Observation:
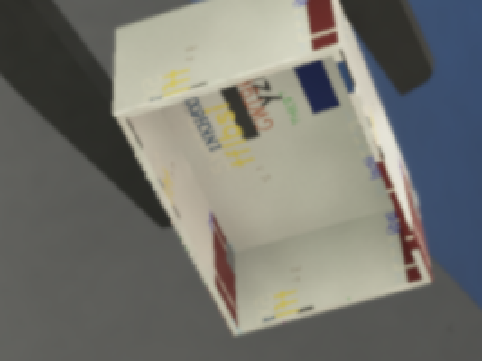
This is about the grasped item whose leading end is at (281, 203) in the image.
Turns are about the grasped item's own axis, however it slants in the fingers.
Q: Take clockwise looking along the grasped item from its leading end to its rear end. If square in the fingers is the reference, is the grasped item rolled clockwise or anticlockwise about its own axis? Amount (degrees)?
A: clockwise, 17°
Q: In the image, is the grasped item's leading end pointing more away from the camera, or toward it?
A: toward
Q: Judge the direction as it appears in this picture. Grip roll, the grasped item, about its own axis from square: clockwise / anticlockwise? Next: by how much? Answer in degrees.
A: clockwise, 17°
